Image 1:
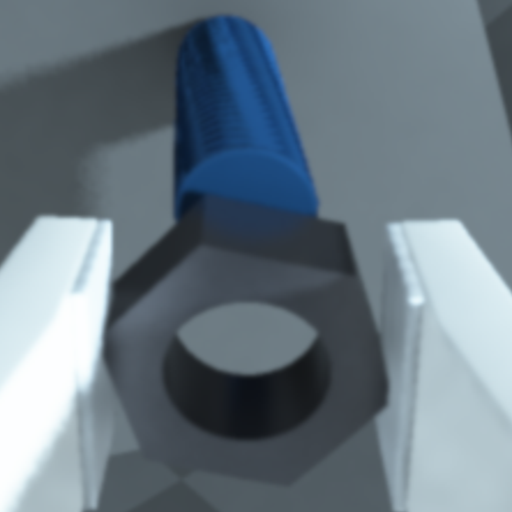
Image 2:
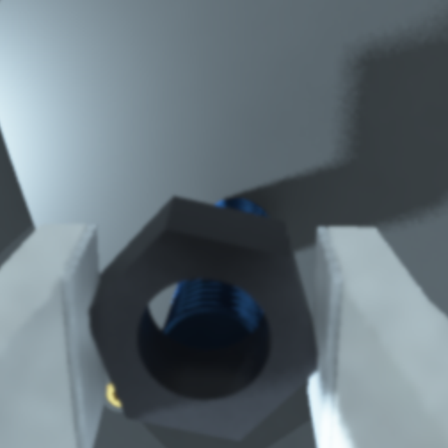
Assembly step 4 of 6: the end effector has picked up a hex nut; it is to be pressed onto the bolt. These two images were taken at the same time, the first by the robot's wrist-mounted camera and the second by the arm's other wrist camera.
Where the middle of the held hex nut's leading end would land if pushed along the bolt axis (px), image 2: [209, 288]
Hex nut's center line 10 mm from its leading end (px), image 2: [204, 328]
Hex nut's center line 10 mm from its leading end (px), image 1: [247, 356]
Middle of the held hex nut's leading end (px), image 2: [207, 296]
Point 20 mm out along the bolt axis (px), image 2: [195, 430]

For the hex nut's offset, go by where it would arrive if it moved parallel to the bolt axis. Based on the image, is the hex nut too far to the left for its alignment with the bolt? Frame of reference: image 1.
Yes

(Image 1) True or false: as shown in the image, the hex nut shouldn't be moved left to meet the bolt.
True
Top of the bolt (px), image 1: [246, 214]

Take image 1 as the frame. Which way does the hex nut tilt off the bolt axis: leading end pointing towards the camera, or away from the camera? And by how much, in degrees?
2 degrees away

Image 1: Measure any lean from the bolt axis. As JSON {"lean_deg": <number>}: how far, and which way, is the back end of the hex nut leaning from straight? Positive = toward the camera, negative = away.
{"lean_deg": 2}
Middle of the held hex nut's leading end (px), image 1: [247, 311]
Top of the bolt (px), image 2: [210, 358]
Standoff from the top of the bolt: 3 mm

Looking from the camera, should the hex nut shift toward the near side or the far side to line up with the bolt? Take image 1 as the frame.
Near side

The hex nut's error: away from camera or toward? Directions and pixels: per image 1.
Away from the camera.
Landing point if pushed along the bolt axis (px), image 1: [246, 299]
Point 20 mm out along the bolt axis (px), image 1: [259, 303]

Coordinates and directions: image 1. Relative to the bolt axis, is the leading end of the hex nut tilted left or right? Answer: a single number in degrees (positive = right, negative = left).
3
